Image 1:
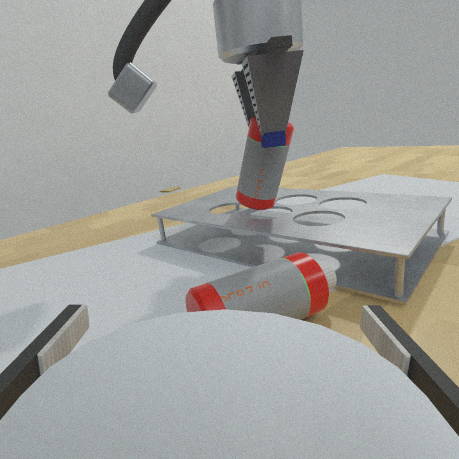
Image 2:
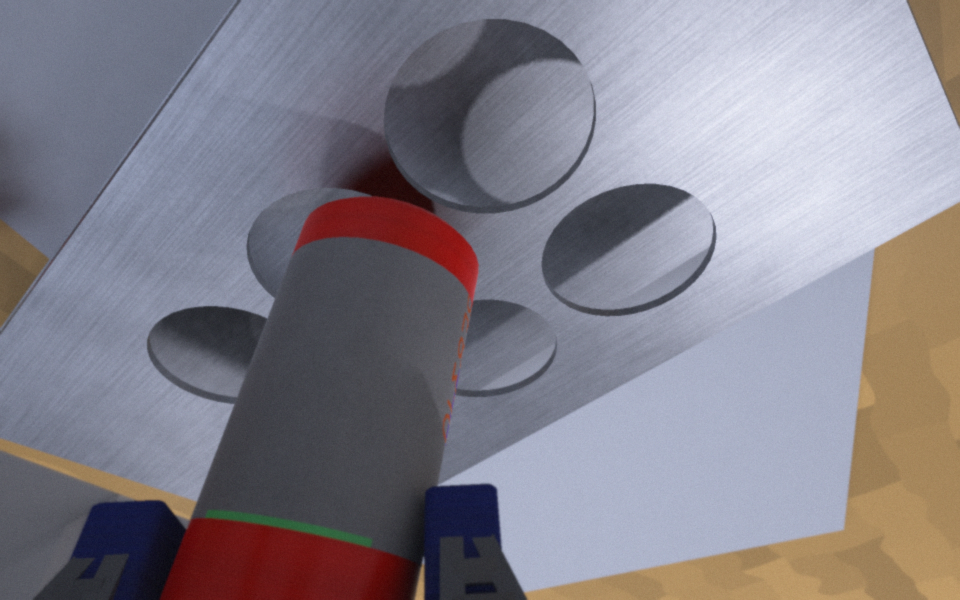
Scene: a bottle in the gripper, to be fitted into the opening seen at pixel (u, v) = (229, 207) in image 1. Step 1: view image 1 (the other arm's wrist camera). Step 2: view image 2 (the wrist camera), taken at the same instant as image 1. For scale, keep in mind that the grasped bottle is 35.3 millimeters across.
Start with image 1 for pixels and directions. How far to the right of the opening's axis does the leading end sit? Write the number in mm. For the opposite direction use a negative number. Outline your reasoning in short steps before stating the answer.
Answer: Leading end at [254, 201], opening at [229, 207]
Gap along the axis ≈ 7.7 mm
Pushed straight in, it lands at [255, 210]
Its miss has a component of 25.4 px right
Scale that way ≈ 1.08 px/mm
Offset = 25.4 / 1.08 = 23.5 mm
Answer: +23.5

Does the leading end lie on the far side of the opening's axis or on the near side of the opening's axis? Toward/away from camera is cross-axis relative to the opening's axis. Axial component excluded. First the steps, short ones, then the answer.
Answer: Image 1: leading end at [254, 201], opening at [229, 207]
Image 2: leading end at [393, 247], opening at [490, 128]
Let g be the gap along the axis, d the offset away from image 1's camera, and s the offset to the right in image 1
s ≈ 23.5 mm
In image 1 it looks 2.8 mm out along the axis: 0.97 g + 0.25 d - 0.01 s = 2.8
In image 2 it looks -22.4 mm across the axis (right is positive): 0.97 d - 0.24 s = -22.4
Solving: g = 7.6 mm, d = -17.3 mm
Answer: Near side

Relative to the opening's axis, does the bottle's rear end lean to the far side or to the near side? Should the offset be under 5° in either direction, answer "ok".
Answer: Near side

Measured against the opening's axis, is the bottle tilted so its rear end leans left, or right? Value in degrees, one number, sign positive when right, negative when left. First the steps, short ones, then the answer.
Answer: Leading end at [254, 201]
30 mm back along its center line: [261, 170]
If it were straight, that would be at [251, 168]
The difference has a component of 9.7 px right
At about 1.17 px/mm, that's 9.7 / 1.17 = 8.3 mm
Its rear end leans asin(8.3 / 30) = 16° that way, so its leading end points left
Answer: +16
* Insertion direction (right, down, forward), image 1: [0.11, 0.94, 0.32]
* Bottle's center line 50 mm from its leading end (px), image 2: [321, 501]
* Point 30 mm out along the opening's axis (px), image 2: [503, 229]
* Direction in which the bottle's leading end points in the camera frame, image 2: [0.16, -0.85, 0.49]
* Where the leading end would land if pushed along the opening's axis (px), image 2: [395, 224]
